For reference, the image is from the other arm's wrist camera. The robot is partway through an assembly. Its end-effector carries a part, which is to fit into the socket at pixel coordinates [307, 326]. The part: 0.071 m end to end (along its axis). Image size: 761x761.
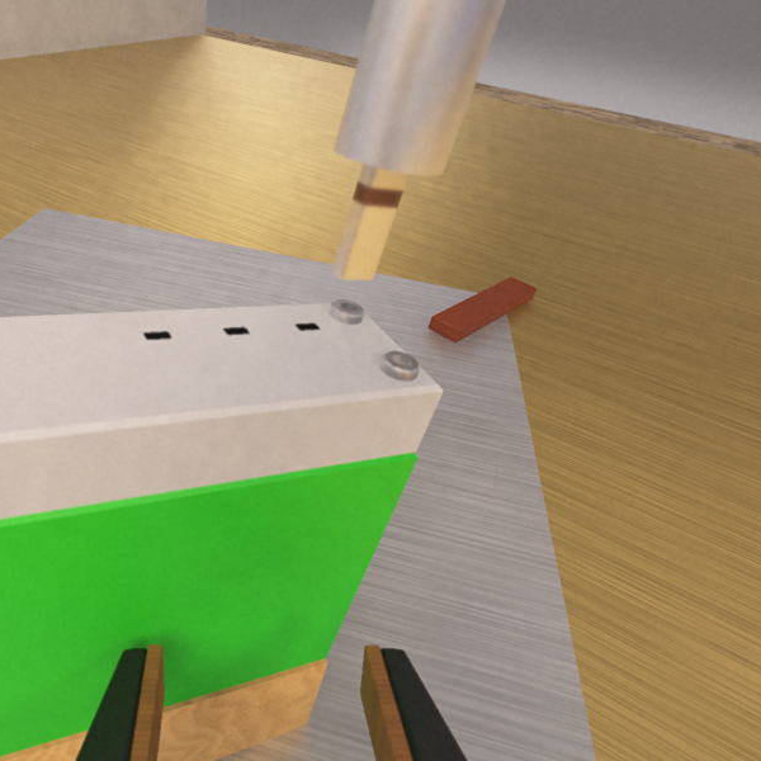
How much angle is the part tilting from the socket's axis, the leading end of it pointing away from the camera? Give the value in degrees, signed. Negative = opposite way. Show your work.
If it were straight, the part would be seen about 67° from end-on
It's seen about 71° from end-on
Its tail end leans 71 - 67 = 4° away from the camera, so its leading end points toward the camera
=> -4
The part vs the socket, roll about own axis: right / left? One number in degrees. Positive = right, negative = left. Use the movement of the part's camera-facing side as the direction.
2
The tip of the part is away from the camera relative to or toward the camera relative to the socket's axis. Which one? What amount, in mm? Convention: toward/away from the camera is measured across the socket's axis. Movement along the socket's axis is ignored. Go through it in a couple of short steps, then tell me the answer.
Leading end at (351,275), socket at (307,326)
Gap along the axis ≈ 29.4 mm
Pushed straight in, it lands at (281,503)
Its miss has a component of 170.0 px toward the camera
Scale that way ≈ 3.93 px/mm
Offset = 170.0 / 3.93 = 43.3 mm
=> Toward, 43.3 mm
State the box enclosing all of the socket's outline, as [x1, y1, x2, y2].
[294, 323, 320, 330]
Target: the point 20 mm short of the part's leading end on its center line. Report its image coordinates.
(431,27)
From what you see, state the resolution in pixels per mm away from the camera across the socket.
2.8
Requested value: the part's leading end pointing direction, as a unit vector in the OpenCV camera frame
[-0.20, 0.84, 0.50]
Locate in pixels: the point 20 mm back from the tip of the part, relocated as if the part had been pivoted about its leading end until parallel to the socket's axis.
(429,27)
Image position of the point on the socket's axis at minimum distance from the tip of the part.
(355,156)
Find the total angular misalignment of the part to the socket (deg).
4°
